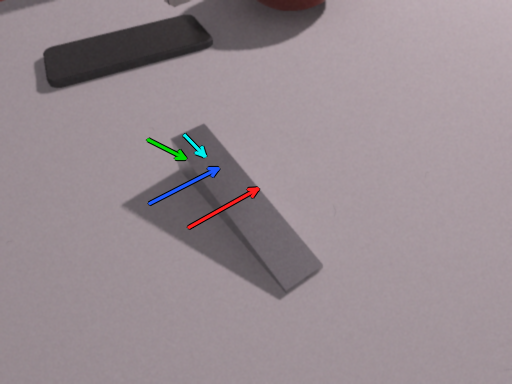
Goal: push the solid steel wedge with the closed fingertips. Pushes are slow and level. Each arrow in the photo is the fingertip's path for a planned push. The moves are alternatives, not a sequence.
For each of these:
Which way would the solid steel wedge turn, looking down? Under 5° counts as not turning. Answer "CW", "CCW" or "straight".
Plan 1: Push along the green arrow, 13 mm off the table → straight
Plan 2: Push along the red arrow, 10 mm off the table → CCW
